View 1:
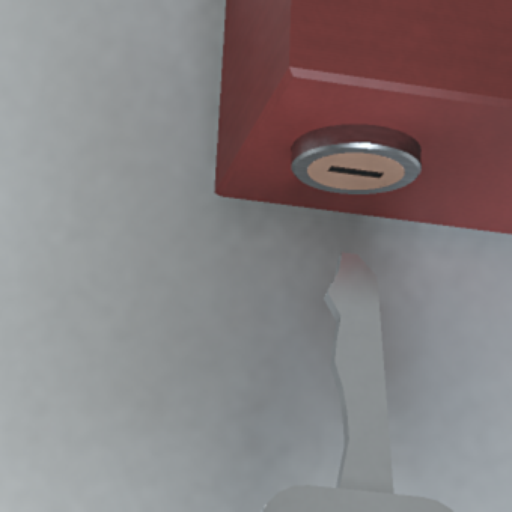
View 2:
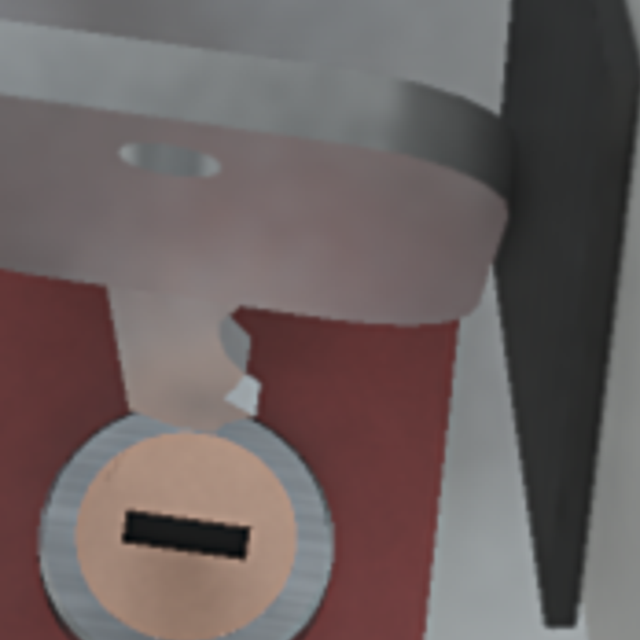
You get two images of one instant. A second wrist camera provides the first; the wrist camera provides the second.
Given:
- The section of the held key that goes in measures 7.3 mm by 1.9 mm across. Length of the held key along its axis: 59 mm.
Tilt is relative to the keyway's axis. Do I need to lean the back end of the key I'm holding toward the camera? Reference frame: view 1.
No.
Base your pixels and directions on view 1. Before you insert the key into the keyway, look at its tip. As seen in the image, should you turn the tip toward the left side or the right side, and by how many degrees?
The right side, 3 degrees
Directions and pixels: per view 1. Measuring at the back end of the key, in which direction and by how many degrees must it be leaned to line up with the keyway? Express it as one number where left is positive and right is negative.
+3°
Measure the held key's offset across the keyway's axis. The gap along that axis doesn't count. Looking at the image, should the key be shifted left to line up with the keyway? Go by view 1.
No
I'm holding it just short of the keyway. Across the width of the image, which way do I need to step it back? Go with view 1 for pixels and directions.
To the right.
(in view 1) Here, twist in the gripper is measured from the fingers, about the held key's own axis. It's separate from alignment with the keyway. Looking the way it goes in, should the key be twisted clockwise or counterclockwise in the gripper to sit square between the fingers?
It should be twisted counterclockwise in the gripper.
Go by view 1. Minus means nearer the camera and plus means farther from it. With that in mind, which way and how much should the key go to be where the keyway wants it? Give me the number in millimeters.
-2.8 mm
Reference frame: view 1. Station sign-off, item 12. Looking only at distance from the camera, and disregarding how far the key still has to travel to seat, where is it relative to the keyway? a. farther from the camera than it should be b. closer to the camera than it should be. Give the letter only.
a
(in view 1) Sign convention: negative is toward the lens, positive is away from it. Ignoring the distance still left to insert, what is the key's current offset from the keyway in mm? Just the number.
2.8
